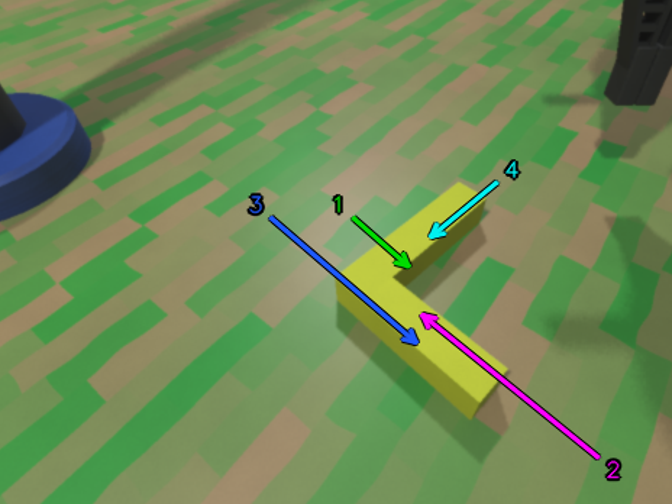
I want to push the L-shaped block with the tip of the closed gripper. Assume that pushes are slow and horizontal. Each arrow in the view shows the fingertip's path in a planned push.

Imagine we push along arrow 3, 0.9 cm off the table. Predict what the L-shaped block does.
It slides, and turns counterclockwise by about 45° (seen from above).
